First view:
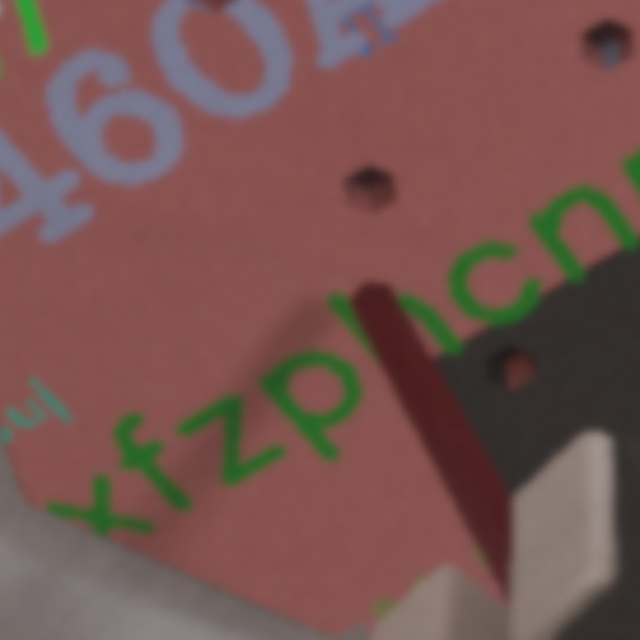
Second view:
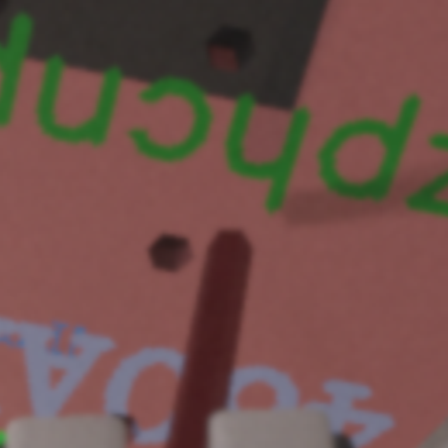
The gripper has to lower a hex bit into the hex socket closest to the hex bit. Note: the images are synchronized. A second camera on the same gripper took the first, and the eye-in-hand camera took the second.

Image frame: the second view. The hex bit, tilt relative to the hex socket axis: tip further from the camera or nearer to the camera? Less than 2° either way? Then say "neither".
Further
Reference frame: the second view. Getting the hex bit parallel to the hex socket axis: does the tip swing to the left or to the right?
Left
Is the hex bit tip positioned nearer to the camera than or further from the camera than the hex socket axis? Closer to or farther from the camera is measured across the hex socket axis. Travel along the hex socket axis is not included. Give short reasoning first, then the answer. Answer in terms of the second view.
The second view: tip at (230, 246), hex socket at (170, 253)
The first view: tip at (371, 300), hex socket at (370, 189)
Let g be the gap along the axis, d the offset away from the second view's camera, and s the offset to the right in the second view
s ≈ 5.1 mm
In the second view it looks -0.2 mm out along the axis: 0.52 g + 0.86 d - 0.03 s = -0.2
In the first view it looks 7.8 mm out along the axis: 0.51 g - 0.62 d + 0.6 s = 7.8
Solving: g = 5.3 mm, d = -3.3 mm
Answer: Nearer
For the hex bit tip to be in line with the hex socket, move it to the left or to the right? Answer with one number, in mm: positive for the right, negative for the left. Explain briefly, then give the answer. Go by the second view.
Tip at (230, 246), hex socket at (170, 253)
Gap along the axis ≈ 5.4 mm
Pushed straight in, it lands at (226, 214)
Its miss has a component of 59.7 px to the right
Scale that way ≈ 11.72 px/mm
Offset = 59.7 / 11.72 = 5.1 mm
Answer: -5.1
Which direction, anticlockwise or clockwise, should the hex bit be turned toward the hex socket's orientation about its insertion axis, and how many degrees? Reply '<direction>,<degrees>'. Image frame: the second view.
clockwise,15
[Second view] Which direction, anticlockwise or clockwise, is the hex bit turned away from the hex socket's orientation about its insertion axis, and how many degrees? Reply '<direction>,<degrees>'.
anticlockwise,15
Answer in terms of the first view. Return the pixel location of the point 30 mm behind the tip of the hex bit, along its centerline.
(500, 535)
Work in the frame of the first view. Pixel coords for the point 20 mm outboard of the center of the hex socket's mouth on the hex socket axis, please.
(398, 340)
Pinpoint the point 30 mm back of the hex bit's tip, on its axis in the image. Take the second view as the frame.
(196, 428)
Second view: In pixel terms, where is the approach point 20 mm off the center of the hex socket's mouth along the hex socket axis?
(179, 387)
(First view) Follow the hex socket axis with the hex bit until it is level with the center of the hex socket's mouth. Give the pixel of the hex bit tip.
(364, 261)
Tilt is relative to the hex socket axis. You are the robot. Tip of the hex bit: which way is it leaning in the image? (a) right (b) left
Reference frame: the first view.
b
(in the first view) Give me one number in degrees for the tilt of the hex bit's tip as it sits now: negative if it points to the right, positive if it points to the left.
+10°
